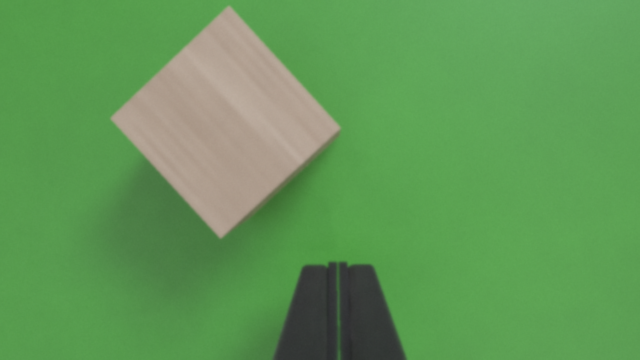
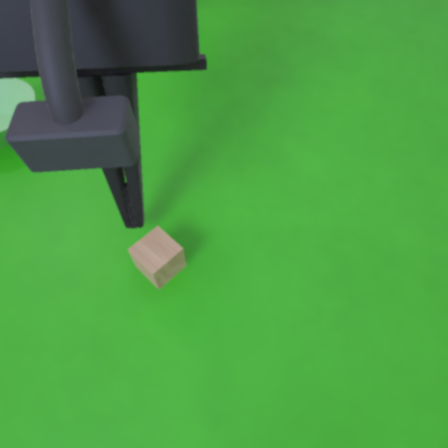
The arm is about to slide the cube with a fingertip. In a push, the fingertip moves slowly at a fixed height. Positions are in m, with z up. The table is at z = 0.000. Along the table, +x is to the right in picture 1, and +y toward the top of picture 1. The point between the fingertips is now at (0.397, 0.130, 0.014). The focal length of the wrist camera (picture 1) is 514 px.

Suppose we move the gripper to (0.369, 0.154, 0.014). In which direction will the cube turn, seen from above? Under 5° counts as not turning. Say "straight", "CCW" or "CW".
CW
